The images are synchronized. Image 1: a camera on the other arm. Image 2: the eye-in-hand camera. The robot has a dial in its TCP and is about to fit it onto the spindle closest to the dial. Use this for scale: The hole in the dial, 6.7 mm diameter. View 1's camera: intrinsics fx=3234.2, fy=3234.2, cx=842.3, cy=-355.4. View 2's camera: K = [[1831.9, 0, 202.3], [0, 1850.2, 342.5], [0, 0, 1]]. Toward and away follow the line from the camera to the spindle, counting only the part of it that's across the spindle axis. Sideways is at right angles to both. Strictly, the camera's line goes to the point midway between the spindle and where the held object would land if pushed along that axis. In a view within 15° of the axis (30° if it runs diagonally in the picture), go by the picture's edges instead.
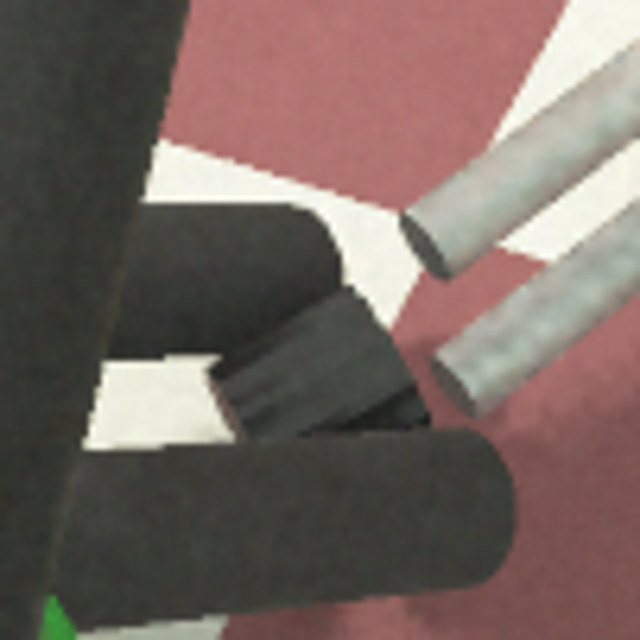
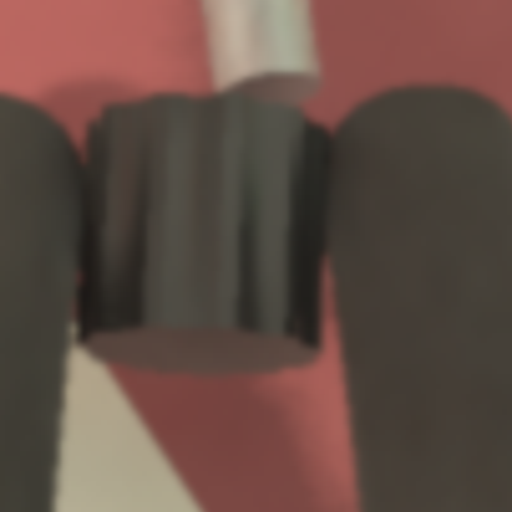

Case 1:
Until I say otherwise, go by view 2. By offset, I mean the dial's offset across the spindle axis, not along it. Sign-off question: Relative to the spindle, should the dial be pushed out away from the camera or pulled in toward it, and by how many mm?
Out away from the camera, 2.2 mm

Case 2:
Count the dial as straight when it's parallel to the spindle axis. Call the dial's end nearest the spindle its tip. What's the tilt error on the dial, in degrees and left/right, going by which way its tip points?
10° right

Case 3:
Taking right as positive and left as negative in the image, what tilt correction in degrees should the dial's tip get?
-10°

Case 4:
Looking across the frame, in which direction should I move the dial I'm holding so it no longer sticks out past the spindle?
To the right.

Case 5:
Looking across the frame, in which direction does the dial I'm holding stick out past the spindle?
To the left.

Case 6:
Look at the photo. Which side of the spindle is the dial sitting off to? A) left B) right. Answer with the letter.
A
